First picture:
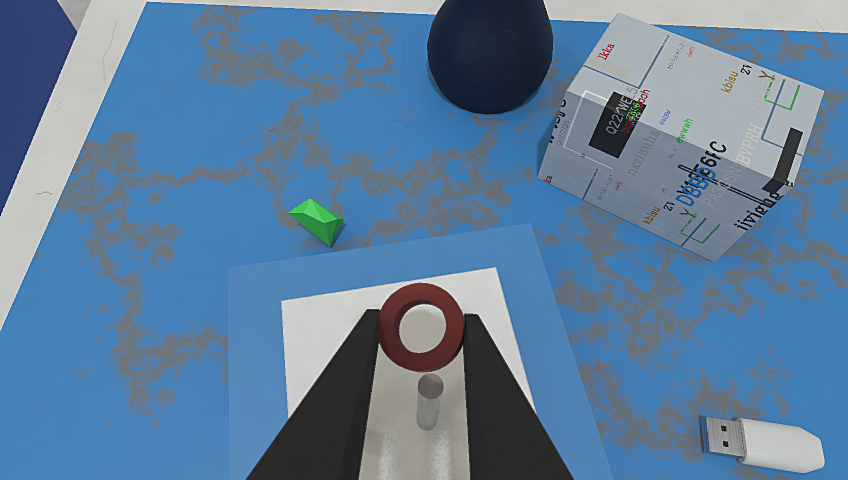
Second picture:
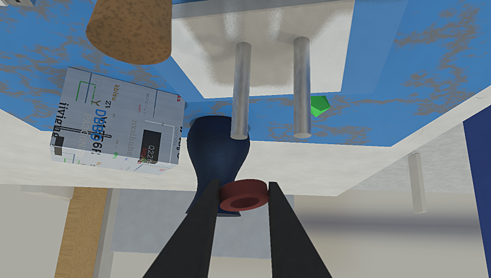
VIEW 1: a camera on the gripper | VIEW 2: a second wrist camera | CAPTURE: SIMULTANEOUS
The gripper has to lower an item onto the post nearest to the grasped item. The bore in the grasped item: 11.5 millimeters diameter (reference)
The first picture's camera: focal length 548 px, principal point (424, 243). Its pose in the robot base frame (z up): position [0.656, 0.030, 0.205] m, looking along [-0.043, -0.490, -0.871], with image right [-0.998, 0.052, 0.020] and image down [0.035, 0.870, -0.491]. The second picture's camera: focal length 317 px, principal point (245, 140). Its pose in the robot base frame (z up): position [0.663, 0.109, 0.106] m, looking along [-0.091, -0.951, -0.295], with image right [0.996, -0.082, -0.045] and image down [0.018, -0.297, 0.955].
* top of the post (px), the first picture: (430, 386)
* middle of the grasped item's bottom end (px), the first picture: (424, 329)
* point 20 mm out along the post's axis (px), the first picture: (433, 361)
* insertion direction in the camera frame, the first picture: [-0.02, 0.49, 0.87]
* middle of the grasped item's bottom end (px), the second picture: (242, 188)
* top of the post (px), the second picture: (238, 137)
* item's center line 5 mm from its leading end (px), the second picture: (244, 201)
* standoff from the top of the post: 18.5 mm
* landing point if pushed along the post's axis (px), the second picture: (244, 143)
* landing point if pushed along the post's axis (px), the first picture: (422, 355)

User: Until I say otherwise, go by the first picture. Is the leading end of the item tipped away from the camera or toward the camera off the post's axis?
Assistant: away

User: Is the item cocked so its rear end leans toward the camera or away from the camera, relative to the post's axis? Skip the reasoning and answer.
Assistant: toward

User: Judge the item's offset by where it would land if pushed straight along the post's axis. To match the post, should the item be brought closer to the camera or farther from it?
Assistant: Closer

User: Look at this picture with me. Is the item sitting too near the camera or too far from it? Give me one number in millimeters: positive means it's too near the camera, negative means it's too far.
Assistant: -7.7 mm

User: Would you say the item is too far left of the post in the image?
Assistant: Yes

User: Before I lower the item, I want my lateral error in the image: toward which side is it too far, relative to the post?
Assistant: The left.

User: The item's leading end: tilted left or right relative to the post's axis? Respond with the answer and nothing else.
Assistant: right

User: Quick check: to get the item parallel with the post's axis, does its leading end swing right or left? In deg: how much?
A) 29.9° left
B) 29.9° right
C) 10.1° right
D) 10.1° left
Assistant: D

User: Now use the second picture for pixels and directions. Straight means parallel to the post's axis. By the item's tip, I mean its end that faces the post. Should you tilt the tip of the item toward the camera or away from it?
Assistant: toward
